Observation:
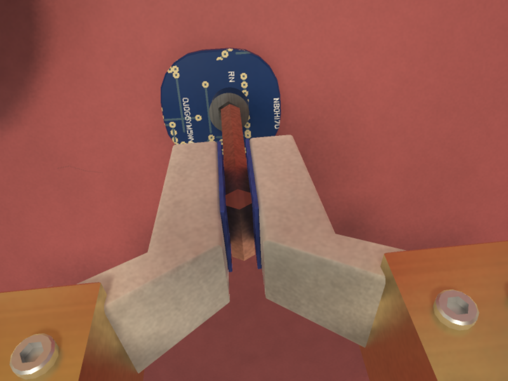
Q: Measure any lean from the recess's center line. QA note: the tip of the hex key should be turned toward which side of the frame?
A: Right
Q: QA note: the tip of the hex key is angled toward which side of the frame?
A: Left
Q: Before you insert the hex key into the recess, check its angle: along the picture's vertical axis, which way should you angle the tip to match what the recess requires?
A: Down
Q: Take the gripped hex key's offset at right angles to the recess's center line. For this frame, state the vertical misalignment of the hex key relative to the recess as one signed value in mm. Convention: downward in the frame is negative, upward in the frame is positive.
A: +2 mm
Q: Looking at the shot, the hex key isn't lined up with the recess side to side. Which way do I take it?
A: Left
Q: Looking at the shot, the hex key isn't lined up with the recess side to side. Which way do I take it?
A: Left
